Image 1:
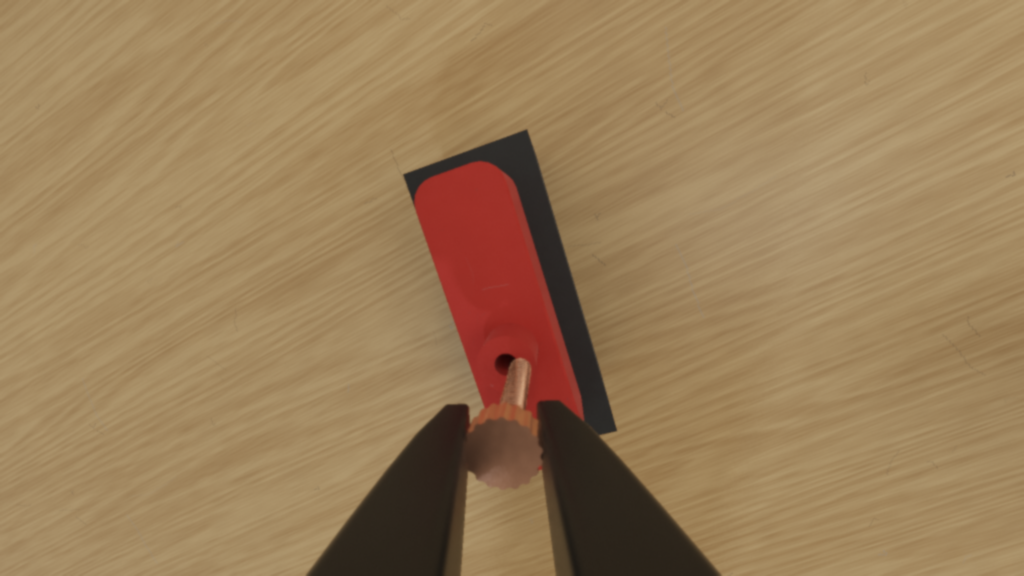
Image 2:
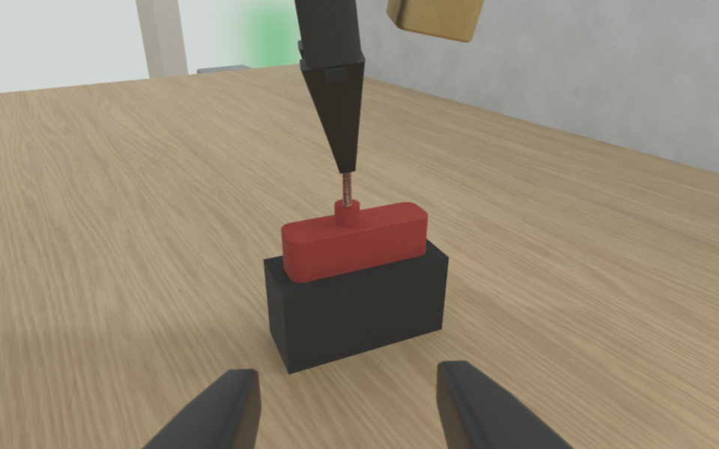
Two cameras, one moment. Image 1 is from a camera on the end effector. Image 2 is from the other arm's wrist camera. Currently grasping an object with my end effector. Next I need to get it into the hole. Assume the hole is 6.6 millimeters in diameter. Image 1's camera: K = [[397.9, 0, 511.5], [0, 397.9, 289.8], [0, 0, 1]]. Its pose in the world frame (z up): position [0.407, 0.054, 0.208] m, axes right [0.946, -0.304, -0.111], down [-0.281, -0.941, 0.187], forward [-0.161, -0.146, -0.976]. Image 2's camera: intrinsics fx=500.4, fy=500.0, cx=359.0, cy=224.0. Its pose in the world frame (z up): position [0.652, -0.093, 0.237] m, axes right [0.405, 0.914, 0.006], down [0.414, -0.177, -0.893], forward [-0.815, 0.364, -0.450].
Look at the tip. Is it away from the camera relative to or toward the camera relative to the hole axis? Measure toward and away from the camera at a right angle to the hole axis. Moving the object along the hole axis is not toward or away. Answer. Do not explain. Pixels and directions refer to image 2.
toward

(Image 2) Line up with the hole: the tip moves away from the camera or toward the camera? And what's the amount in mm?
away, 4.1 mm
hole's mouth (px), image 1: (506, 364)
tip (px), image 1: (520, 368)
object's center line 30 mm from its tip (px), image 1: (508, 426)
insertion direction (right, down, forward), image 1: [0.11, -0.19, 0.98]
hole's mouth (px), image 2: (347, 203)
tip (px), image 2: (347, 204)
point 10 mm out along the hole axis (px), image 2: (347, 189)
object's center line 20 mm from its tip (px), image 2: (346, 175)
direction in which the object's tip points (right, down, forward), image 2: [0.01, 0.89, 0.46]
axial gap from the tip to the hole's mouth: 1.3 mm
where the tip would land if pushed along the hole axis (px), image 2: (347, 206)
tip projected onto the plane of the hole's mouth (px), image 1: (521, 366)

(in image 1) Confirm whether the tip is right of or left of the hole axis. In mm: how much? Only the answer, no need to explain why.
right, 4.1 mm
